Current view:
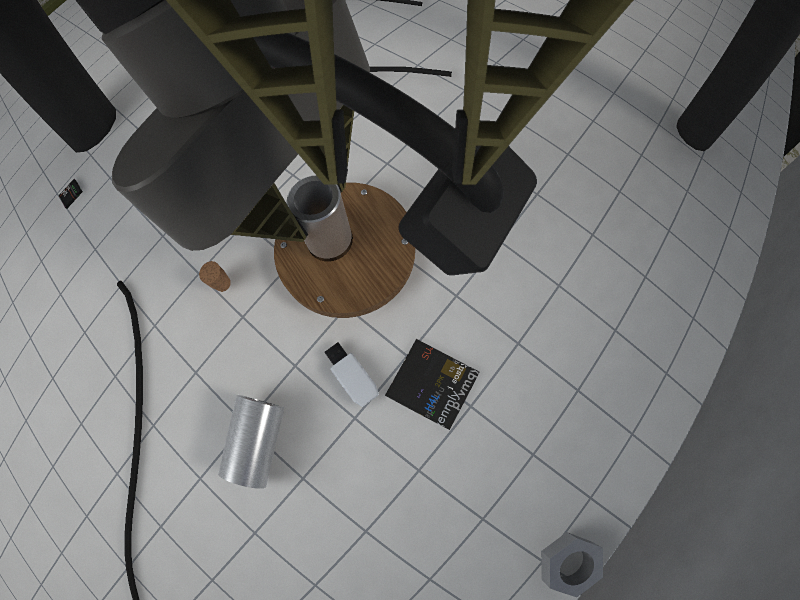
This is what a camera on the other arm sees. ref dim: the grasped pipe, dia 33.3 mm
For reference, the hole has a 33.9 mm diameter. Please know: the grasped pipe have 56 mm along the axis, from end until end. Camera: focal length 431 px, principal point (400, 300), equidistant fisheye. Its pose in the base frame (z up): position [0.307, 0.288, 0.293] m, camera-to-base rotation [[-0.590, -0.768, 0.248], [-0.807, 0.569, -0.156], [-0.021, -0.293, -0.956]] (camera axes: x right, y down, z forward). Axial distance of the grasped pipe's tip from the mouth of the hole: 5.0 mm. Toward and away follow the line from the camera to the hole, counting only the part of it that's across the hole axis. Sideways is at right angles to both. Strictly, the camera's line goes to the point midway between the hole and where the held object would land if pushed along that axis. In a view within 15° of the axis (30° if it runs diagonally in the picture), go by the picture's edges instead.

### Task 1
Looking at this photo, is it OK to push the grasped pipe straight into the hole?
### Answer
Yes. It's lined up and straight, so guide it straight in.

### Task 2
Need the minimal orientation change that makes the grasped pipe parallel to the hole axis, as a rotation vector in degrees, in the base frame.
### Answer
[0, 0, 0]

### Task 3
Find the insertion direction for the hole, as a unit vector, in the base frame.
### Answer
[0.00, 0.00, -1.00]

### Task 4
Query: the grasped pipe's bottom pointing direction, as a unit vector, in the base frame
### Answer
[0.00, 0.00, -1.00]

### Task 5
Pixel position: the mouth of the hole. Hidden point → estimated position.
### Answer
(329, 239)

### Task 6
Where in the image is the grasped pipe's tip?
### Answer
(328, 237)

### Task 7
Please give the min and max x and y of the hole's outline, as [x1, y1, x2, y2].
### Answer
[307, 219, 352, 261]

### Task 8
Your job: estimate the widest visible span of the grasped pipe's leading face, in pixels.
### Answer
46 px

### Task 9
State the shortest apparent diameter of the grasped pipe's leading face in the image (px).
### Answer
41 px

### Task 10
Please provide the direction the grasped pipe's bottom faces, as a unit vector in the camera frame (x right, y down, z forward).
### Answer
[0.02, 0.29, 0.96]

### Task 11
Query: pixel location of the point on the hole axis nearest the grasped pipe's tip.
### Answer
(328, 237)

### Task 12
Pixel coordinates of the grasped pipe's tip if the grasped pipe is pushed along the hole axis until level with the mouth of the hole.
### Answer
(329, 239)
